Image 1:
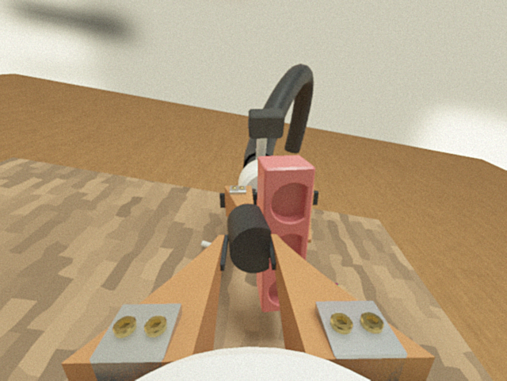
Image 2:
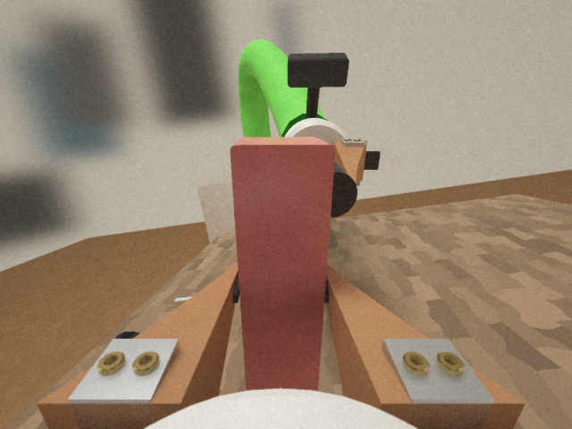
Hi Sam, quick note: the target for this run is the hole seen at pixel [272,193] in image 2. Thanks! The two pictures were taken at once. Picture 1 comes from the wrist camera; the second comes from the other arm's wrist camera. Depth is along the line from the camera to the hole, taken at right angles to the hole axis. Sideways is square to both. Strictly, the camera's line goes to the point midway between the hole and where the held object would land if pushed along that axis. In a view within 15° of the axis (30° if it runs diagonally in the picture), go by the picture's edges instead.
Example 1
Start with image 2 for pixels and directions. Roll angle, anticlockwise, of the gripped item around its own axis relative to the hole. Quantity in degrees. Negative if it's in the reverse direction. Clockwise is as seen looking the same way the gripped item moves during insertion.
-2.3
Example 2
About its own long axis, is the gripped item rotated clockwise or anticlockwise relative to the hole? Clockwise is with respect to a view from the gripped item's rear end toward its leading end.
Clockwise
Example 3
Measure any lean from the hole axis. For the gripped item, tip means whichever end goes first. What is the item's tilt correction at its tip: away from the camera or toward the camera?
The tip needs 5.0° toward the camera.
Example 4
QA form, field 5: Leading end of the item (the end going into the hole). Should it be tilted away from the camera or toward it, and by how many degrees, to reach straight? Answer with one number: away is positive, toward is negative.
-5.0°
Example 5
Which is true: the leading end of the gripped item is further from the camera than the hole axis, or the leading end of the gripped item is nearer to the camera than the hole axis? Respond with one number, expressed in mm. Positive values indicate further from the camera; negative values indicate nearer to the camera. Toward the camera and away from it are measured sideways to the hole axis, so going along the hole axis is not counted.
20.1
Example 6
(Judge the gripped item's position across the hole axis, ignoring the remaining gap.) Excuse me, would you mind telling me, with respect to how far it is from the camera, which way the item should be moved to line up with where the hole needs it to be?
Nearer the camera
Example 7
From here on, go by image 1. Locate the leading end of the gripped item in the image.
(247, 222)
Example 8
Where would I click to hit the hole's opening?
(292, 204)
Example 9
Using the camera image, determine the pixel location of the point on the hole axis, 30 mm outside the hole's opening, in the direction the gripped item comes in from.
(305, 224)
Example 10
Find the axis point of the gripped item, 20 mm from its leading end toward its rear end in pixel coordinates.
(251, 236)
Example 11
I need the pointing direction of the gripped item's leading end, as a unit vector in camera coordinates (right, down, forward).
[-0.13, -0.30, 0.95]
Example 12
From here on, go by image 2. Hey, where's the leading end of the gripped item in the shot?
(333, 195)
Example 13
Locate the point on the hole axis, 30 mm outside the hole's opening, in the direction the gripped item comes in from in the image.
(271, 180)
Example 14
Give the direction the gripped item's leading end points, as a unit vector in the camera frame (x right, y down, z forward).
[0.08, 0.44, -0.90]
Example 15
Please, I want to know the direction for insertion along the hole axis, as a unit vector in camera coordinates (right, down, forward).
[0.05, 0.36, -0.93]
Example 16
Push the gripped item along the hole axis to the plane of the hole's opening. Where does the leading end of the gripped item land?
(339, 203)
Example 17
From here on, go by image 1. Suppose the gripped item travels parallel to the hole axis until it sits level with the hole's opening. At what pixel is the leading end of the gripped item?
(245, 213)
